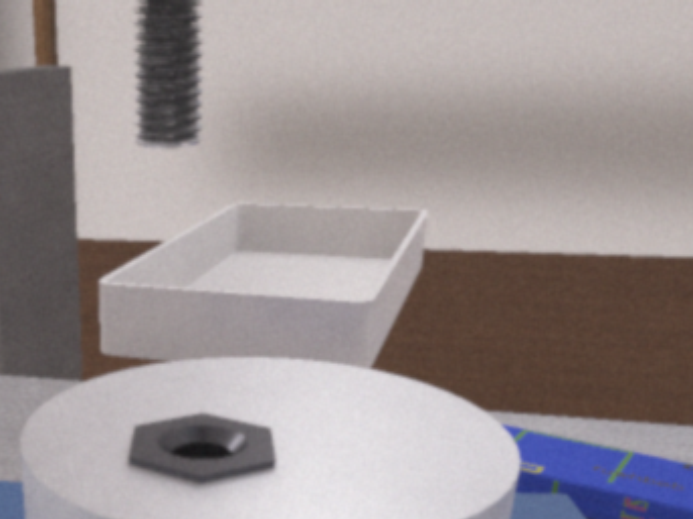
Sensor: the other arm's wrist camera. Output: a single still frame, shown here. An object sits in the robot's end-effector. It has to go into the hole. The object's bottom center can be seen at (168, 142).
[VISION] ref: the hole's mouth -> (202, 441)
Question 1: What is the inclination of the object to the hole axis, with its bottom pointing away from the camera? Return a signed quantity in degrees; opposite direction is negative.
5
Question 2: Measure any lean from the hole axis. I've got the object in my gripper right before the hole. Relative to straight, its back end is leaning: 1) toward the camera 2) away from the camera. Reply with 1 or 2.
1
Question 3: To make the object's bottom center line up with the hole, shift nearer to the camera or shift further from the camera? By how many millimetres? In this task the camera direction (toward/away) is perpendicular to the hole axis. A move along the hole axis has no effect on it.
5.9 mm further
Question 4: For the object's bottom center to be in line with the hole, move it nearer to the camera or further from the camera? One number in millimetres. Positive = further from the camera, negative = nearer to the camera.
5.9
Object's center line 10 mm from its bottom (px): (168, 47)
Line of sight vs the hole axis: 67°
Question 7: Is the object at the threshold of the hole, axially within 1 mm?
No
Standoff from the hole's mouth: 40.1 mm
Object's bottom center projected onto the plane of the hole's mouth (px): (166, 458)
